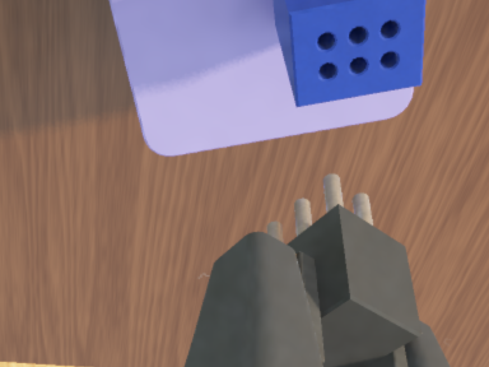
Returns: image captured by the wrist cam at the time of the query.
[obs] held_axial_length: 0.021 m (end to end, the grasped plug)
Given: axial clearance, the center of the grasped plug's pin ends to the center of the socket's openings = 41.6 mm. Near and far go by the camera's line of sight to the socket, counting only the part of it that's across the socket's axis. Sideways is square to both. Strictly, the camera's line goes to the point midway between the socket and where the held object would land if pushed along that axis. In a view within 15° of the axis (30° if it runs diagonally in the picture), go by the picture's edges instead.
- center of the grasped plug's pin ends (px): (316, 213)
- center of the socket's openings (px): (358, 51)
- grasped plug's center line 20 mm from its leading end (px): (330, 342)
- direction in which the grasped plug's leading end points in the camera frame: [0.01, -0.83, 0.55]
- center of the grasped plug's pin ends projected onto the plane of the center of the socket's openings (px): (279, 62)
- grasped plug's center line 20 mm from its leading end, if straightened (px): (343, 323)
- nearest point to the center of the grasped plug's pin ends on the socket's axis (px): (419, 200)
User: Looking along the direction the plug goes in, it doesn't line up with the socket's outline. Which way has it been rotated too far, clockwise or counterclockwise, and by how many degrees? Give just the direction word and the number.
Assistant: counterclockwise 43
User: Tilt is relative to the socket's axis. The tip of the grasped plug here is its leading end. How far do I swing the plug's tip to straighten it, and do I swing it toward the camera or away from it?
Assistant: 8°, away from the camera
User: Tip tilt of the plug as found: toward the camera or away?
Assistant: As found, the tip is tilted 8° toward the camera.
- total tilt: 10°
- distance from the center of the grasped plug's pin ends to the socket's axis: 12.9 mm
